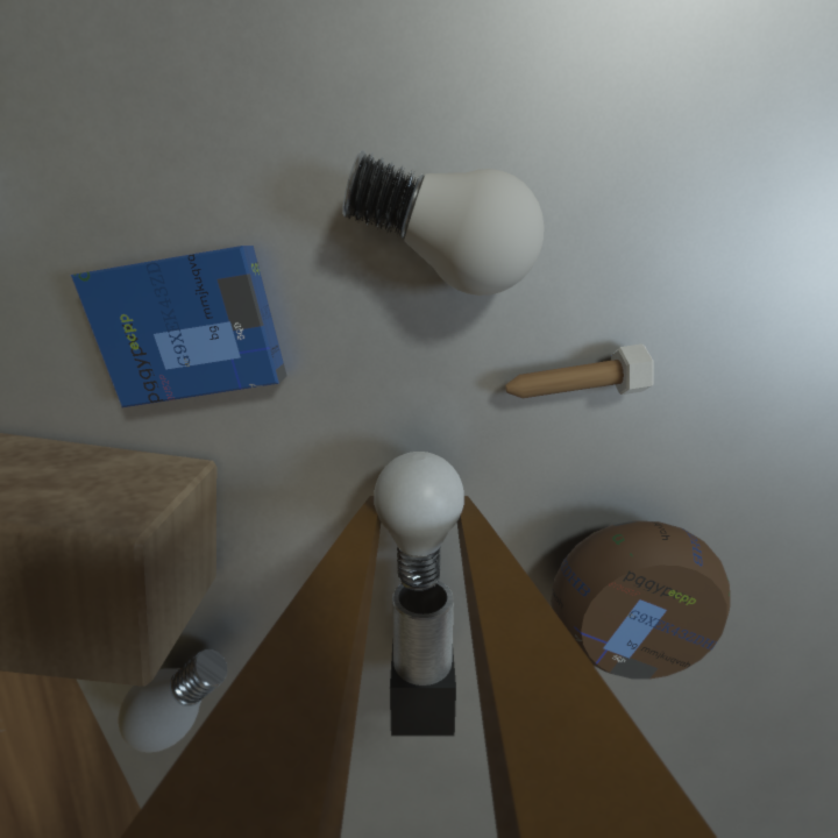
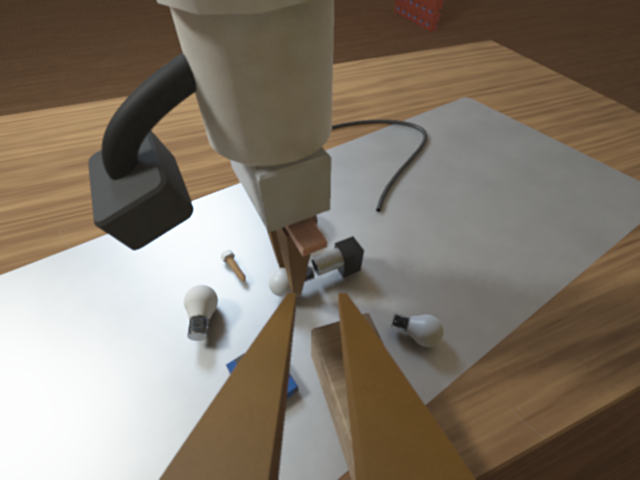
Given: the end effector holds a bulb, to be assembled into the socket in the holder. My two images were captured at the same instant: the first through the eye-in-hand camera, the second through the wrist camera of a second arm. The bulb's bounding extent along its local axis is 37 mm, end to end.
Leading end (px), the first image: (418, 576)
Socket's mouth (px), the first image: (423, 596)
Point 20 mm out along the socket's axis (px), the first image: (423, 533)
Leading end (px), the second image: (312, 272)
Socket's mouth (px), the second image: (315, 266)
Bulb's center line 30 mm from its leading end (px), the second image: (278, 284)
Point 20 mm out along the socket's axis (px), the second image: (292, 275)
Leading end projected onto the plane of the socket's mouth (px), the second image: (315, 270)
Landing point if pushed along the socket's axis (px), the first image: (418, 586)
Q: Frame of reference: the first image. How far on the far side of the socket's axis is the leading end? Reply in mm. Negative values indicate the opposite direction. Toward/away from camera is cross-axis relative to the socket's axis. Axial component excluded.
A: 4.2
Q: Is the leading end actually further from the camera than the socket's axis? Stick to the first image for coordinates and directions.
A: Yes
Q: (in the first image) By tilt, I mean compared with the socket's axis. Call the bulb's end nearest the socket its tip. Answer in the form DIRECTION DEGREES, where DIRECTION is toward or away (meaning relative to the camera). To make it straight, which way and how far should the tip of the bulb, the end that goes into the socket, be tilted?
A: toward 4
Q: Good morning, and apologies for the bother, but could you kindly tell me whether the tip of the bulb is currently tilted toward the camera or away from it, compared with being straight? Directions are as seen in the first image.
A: Away
